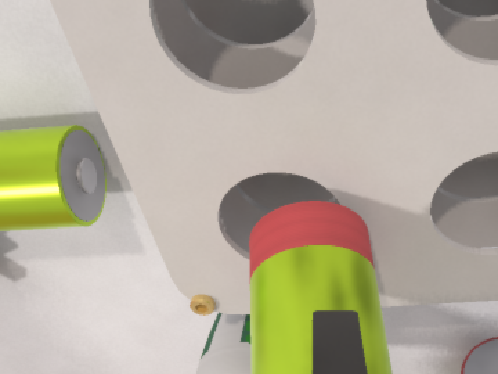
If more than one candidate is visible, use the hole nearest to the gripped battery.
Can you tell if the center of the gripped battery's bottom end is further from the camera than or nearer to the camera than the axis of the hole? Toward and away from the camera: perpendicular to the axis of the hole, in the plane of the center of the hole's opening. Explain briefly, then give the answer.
Leading end at (309, 239), hole at (281, 223)
Gap along the axis ≈ 2.4 mm
Pushed straight in, it lands at (309, 231)
Its miss has a component of 5.1 px further from the camera
Scale that way ≈ 3.37 px/mm
Offset = 5.1 / 3.37 = 1.5 mm
Answer: further

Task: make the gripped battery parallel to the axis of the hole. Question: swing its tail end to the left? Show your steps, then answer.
Leading end at (309, 239)
10 mm back along its center line: (312, 277)
If it were straight, that would be at (306, 272)
The difference has a component of 6.7 px to the right
At about 4.83 px/mm, that's 6.7 / 4.83 = 1.4 mm
Its tail end leans asin(1.4 / 10) = 8° that way, so its leading end points to the left
Answer: yes

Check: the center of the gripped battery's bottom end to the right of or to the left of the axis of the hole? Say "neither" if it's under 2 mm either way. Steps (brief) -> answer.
Leading end at (309, 239), hole at (281, 223)
Gap along the axis ≈ 2.4 mm
Pushed straight in, it lands at (309, 231)
Its miss has a component of 28.7 px to the right
Scale that way ≈ 4.54 px/mm
Offset = 28.7 / 4.54 = 6.3 mm
Answer: right

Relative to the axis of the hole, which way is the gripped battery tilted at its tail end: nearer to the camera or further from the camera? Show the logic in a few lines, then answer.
Leading end at (309, 239)
10 mm back along its center line: (312, 277)
If it were straight, that would be at (306, 272)
The difference has a component of 4.8 px further from the camera
At about 3.34 px/mm, that's 4.8 / 3.34 = 1.4 mm
Its tail end leans asin(1.4 / 10) = 8° that way, so its leading end points nearer to the camera
Answer: further

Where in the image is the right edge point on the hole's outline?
(345, 230)

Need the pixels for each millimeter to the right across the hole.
4.6

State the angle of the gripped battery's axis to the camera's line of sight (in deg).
52

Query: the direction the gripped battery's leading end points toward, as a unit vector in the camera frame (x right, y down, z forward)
[-0.07, -0.79, 0.62]

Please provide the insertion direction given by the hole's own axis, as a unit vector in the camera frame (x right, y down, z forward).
[0.06, -0.68, 0.73]

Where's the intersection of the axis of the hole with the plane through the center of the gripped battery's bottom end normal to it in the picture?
(280, 231)
